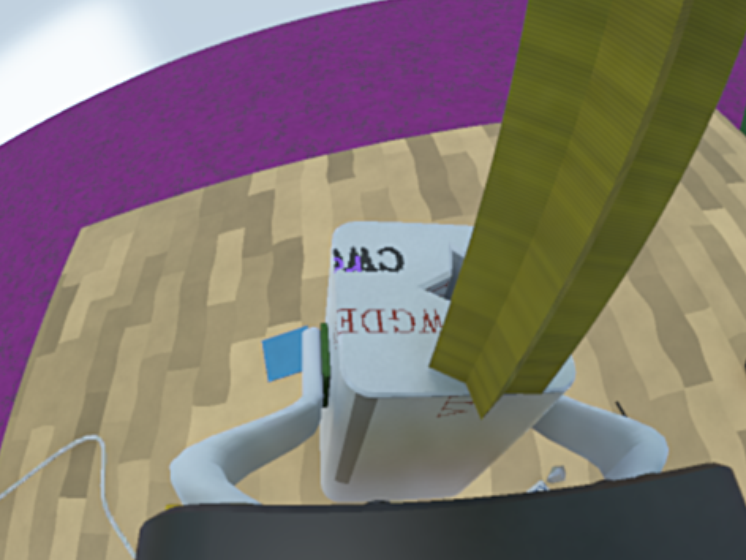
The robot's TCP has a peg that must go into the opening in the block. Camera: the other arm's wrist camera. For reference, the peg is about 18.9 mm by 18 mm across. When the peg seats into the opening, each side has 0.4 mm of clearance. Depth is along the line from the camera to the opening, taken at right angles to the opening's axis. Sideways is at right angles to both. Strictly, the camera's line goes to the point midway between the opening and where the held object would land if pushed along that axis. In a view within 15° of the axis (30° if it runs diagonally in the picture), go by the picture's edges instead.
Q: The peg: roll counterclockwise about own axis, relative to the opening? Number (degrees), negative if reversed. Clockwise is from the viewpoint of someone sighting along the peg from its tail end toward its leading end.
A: 0

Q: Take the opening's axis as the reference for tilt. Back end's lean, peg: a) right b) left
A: b

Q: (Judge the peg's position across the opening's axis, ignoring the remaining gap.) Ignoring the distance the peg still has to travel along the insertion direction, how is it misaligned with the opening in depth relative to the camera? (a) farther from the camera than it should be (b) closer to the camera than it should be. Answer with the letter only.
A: b

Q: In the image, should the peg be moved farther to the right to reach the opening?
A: No
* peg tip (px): (487, 364)
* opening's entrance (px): (480, 288)
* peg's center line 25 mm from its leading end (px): (543, 251)
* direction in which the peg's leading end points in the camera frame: [0.04, 0.57, 0.82]
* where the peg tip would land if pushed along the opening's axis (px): (485, 368)
